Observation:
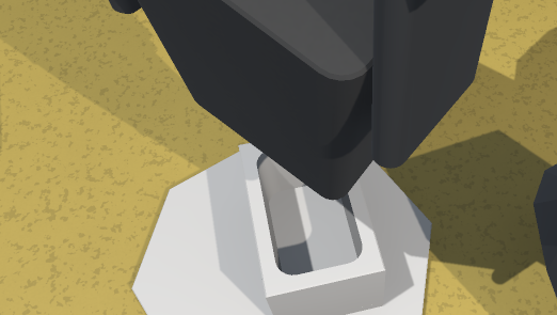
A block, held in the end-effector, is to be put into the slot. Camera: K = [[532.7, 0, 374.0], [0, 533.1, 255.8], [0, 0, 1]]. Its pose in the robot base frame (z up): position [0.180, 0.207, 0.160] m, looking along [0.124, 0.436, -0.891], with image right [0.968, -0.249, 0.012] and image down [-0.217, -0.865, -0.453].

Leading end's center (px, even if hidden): (291, 112)
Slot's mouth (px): (307, 203)
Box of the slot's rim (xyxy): [254, 137, 366, 278]
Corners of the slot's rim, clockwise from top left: (254, 152), (332, 137), (366, 259), (278, 278)
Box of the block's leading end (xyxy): [186, 22, 393, 205]
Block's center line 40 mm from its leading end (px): (275, 3)
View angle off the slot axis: 33°
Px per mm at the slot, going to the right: 3.5
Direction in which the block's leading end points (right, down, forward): [-0.09, 0.13, 0.99]
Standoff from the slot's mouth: 39 mm
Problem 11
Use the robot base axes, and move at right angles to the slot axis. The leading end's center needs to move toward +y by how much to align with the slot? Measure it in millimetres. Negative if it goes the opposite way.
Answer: +2
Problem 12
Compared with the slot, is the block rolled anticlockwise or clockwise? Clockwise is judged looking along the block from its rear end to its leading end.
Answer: Anticlockwise
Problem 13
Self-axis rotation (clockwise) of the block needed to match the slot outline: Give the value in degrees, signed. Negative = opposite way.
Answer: +40
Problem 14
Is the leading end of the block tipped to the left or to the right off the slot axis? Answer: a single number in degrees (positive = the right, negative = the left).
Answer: -1
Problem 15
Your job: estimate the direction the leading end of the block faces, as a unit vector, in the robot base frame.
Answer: [0.00, 0.34, -0.94]
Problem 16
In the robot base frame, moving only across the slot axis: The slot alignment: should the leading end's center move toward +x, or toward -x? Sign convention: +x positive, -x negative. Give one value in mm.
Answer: 0
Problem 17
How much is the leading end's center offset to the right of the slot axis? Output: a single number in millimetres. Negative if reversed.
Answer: 0
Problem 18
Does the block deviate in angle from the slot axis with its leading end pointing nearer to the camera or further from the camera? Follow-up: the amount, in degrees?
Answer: Further, 20°
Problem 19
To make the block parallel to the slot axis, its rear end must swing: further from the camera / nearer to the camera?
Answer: Further
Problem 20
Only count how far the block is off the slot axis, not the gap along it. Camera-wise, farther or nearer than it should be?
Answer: Nearer
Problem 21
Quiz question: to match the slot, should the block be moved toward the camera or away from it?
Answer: Away from it
